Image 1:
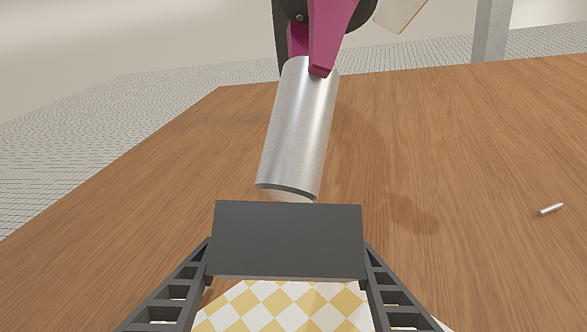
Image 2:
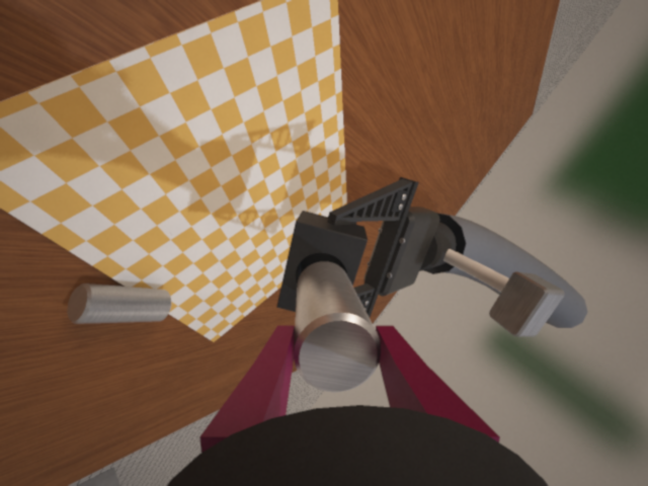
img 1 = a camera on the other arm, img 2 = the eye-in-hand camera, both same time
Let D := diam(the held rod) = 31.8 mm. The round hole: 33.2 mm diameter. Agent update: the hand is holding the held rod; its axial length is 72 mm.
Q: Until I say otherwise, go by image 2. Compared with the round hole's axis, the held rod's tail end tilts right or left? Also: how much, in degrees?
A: right, 7 degrees

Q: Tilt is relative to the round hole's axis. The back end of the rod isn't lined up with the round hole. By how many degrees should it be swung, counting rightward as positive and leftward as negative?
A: -7°

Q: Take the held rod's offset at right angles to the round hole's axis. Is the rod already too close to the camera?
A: No

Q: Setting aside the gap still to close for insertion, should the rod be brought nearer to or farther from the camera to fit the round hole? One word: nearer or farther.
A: nearer

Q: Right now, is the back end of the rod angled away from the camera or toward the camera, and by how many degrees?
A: Toward the camera, 9 degrees

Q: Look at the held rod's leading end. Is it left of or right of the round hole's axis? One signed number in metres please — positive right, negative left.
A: 0.002
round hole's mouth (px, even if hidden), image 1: [287, 213]
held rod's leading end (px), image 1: [284, 196]
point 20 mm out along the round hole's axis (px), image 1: [288, 175]
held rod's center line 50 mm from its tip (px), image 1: [304, 106]
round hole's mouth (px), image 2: [321, 277]
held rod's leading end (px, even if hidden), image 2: [323, 285]
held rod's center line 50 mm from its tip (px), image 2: [332, 326]
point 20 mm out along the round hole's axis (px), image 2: [318, 293]
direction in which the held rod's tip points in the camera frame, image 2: [-0.08, -0.20, 0.98]
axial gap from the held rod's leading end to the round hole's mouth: 0.008 m
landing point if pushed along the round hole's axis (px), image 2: [324, 280]
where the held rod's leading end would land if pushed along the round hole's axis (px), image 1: [284, 212]

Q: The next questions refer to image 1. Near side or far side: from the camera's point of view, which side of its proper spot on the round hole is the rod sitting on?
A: Near side

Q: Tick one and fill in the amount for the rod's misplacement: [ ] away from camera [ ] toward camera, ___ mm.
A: Toward camera, 2 mm

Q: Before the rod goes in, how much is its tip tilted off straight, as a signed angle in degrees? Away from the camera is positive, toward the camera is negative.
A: +6°

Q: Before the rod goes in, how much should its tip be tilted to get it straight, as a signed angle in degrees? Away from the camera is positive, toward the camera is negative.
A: -6°

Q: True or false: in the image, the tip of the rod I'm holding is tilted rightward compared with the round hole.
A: False

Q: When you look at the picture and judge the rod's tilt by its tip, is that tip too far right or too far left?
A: The tip is too far left.
